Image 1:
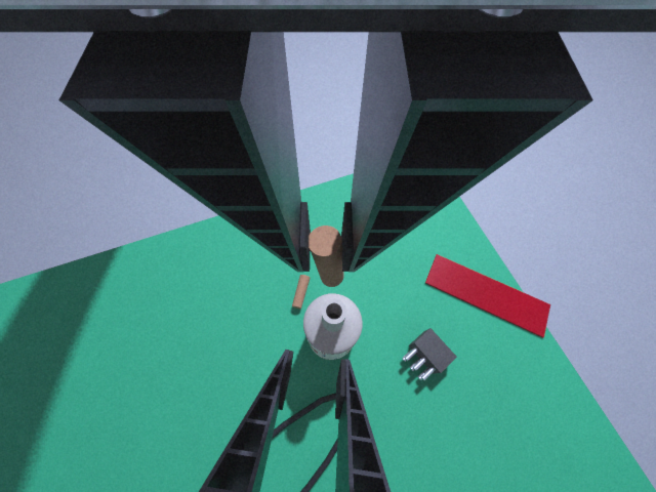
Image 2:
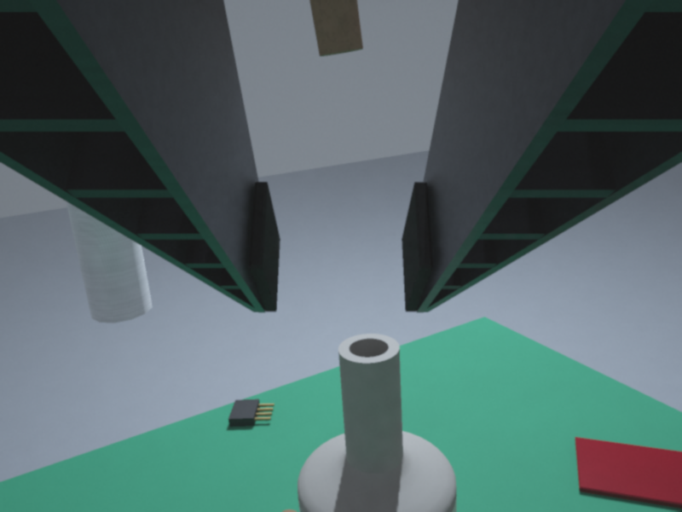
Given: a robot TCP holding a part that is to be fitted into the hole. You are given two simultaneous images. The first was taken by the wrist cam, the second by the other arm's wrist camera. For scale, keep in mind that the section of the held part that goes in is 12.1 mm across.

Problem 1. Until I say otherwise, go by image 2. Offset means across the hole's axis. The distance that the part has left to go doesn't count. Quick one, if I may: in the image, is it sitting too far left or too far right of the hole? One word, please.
left
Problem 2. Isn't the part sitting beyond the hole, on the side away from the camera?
No
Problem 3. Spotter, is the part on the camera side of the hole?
Yes
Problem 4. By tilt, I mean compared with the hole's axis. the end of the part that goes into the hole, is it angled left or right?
right
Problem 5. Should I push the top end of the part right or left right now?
Right
